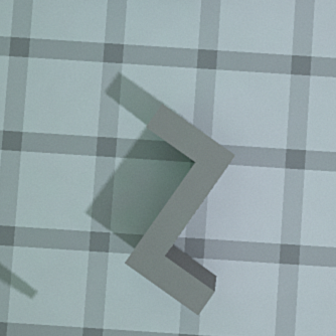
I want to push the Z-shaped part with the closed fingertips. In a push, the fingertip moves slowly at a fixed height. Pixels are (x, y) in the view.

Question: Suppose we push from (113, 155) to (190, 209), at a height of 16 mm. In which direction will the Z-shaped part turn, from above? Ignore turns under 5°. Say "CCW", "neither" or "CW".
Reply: neither
